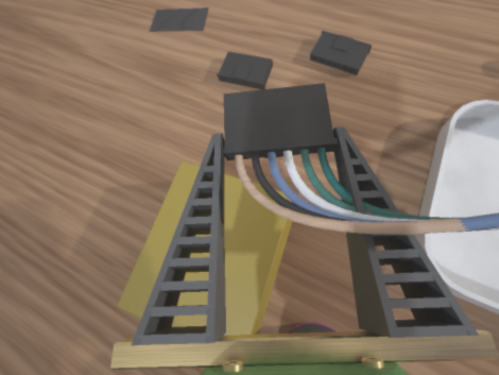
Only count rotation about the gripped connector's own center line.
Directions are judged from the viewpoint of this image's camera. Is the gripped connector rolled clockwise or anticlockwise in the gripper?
anticlockwise

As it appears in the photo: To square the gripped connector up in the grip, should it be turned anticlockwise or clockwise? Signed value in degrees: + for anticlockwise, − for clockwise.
-5

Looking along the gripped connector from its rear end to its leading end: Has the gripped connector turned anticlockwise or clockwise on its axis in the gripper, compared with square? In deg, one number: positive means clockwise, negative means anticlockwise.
-5
